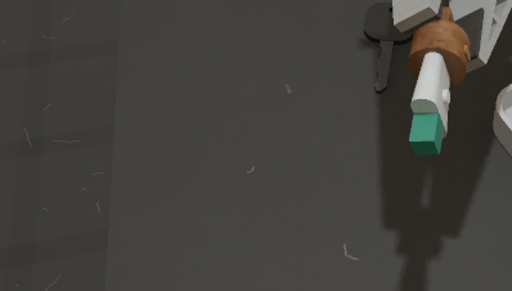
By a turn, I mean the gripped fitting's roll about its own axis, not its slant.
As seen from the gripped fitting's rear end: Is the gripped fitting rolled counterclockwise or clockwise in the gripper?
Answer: Counterclockwise

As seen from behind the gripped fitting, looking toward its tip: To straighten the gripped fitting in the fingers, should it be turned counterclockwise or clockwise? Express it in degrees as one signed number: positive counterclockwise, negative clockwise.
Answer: -27

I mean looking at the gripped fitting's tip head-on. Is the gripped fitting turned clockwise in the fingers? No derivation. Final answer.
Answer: Yes
